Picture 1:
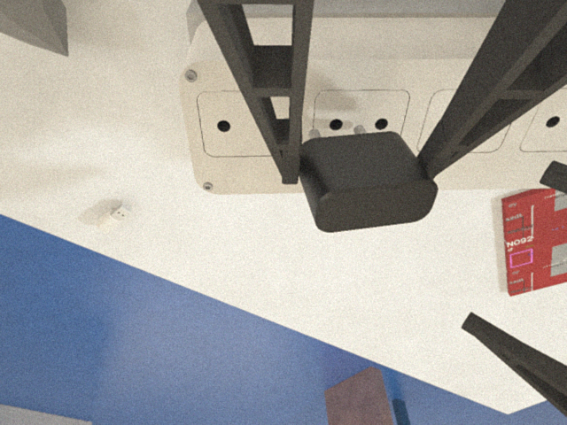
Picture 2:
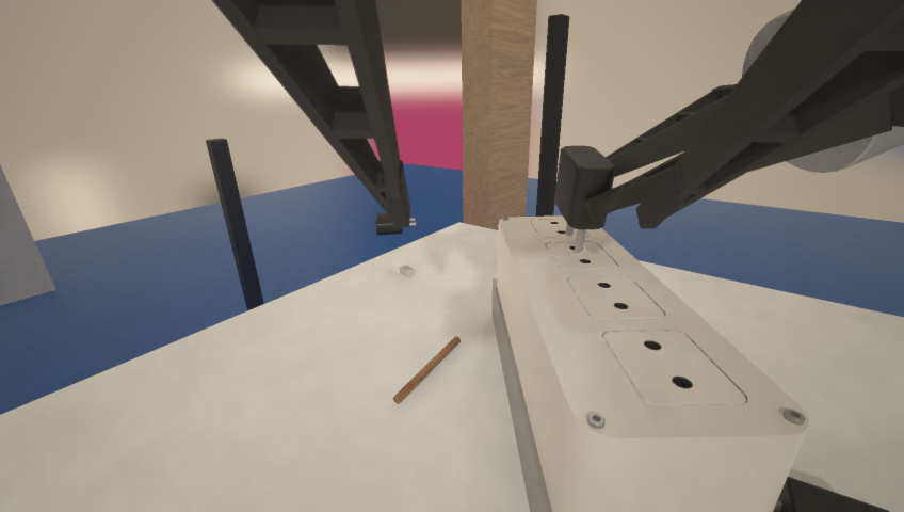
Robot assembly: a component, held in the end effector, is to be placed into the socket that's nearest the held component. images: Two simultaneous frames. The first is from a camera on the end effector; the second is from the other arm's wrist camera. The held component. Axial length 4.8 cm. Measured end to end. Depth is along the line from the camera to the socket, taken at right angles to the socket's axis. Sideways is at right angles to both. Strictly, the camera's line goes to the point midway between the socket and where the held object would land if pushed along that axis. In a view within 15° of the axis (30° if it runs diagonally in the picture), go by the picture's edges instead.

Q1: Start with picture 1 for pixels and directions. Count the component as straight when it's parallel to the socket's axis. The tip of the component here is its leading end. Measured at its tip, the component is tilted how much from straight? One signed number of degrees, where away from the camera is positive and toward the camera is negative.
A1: -3°

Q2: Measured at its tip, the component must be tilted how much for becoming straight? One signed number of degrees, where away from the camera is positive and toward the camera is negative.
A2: +3°

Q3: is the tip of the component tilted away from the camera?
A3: no

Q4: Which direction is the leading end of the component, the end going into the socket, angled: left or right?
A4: left

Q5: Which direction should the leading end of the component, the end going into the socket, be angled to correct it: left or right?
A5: right

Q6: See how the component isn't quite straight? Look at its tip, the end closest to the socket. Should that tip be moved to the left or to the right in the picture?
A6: Right

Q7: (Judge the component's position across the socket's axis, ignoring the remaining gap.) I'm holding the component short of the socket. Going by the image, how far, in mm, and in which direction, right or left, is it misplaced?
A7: 9.5 mm, left

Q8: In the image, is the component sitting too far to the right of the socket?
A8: No
